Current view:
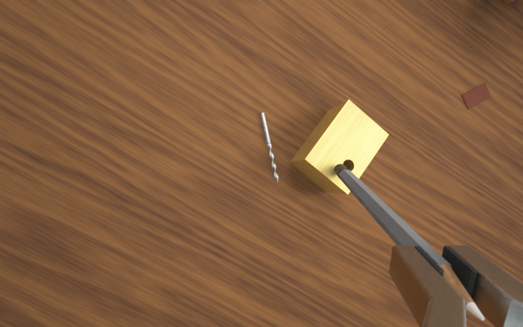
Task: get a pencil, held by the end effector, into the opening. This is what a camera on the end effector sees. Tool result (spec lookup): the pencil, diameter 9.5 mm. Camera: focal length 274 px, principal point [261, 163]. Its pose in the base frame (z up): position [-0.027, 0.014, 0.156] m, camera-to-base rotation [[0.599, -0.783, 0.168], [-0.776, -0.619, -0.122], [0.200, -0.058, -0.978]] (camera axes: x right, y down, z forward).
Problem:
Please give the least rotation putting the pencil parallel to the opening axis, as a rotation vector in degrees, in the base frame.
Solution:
[-3, 22, 0]

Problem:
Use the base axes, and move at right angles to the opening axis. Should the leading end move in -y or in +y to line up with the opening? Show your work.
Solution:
Move down in the image ≈ -2.2 mm, along [-0.73, -0.68, 0.00]
Move away from the camera ≈ 9.2 mm, along [0.68, -0.73, 0.00]
y: -2.2 × -0.68 + 9.2 × -0.73 = -5.2 mm
Answer: -y

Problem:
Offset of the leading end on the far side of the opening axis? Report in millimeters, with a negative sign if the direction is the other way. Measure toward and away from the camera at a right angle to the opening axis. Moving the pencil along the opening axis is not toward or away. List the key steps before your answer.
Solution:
Leading end at [339, 169], opening at [348, 165]
Gap along the axis ≈ 2.5 mm
Pushed straight in, it lands at [338, 169]
Its miss has a component of 10.7 px toward the camera
Scale that way ≈ 1.16 px/mm
Offset = 10.7 / 1.16 = 9.2 mm
Answer: -9.2

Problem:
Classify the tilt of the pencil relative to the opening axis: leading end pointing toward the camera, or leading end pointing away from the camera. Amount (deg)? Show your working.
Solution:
Leading end at [339, 169]
50 mm back along its center line: [362, 193]
If it were straight, that would be at [379, 166]
The difference has a component of 16.3 px toward the camera
At about 1.5 px/mm, that's 16.3 / 1.5 = 10.9 mm
Its rear end leans asin(10.9 / 50) = 13° that way, so its leading end points away from the camera
Answer: away, 13°

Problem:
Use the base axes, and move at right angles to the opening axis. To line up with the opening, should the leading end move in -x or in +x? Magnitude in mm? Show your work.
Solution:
Move down in the image ≈ -2.2 mm, along [-0.73, -0.68, 0.00]
Move away from the camera ≈ 9.2 mm, along [0.68, -0.73, 0.00]
x: -2.2 × -0.73 + 9.2 × 0.68 = 7.9 mm
Answer: +x, 7.9 mm

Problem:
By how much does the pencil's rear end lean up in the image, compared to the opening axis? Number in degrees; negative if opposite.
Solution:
-18

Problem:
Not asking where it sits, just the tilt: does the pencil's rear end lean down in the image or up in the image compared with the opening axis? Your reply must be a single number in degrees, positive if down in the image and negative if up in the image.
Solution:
+18

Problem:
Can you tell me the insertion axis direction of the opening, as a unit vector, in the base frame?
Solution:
[0.00, 0.00, -1.00]
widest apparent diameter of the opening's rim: 13 px
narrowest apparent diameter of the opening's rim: 11 px
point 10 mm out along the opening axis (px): [355, 164]
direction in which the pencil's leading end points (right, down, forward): [0.00, -0.27, 0.96]
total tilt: 22°
